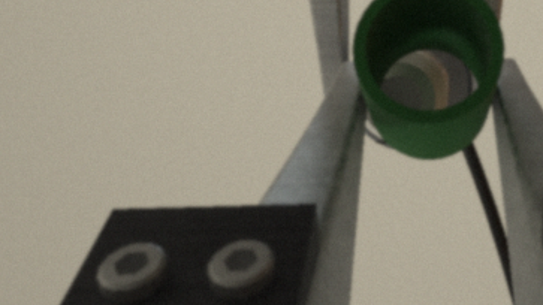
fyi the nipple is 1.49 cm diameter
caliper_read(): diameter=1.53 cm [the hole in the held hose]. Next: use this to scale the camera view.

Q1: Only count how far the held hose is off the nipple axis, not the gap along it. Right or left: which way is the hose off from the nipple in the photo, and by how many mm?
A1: Right, 5 mm

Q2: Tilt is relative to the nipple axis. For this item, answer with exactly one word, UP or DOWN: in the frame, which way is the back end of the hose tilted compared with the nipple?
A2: UP

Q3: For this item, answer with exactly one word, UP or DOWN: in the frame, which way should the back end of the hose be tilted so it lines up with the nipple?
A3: DOWN

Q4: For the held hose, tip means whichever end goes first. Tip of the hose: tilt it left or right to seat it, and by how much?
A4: Right by 3°

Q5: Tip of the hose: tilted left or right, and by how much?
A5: Left by 3°

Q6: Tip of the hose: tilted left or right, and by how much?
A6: Left by 3°
